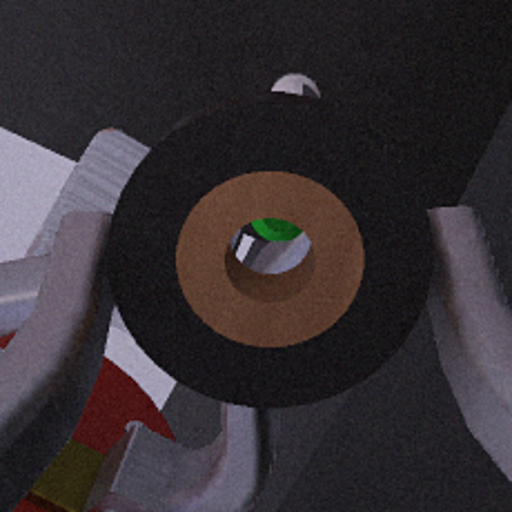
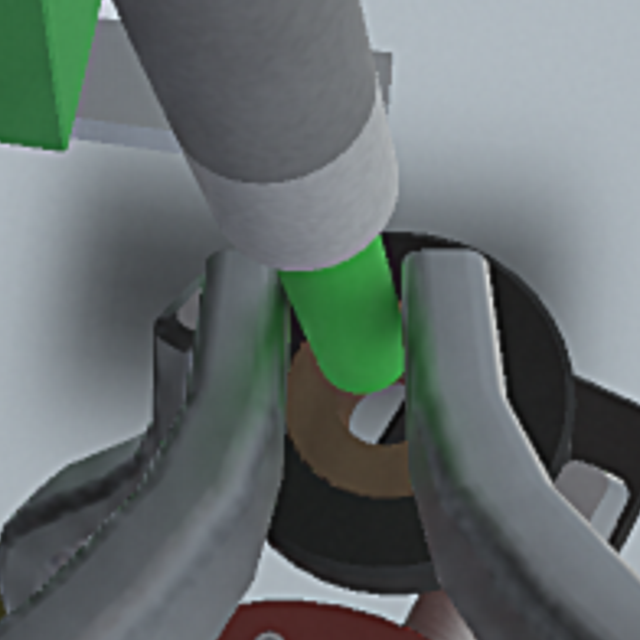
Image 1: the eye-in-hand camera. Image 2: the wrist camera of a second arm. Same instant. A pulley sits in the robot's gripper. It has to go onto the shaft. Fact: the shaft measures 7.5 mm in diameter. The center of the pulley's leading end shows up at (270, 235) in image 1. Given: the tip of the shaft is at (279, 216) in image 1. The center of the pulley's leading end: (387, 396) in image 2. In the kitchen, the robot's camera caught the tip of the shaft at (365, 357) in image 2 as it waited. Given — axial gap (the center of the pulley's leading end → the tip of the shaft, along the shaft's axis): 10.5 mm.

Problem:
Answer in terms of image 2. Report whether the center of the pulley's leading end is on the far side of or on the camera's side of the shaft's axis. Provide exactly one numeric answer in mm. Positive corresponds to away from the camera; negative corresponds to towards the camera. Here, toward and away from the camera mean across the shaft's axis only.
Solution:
0
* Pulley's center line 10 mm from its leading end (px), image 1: (270, 257)
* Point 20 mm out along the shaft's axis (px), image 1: (273, 259)
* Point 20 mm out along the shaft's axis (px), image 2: (390, 425)
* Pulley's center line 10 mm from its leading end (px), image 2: (395, 425)
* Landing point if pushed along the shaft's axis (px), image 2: (373, 358)
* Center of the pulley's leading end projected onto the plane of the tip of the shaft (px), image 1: (274, 214)
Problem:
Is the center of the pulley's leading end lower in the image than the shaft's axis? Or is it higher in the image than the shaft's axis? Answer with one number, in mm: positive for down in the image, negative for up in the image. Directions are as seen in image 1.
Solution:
0
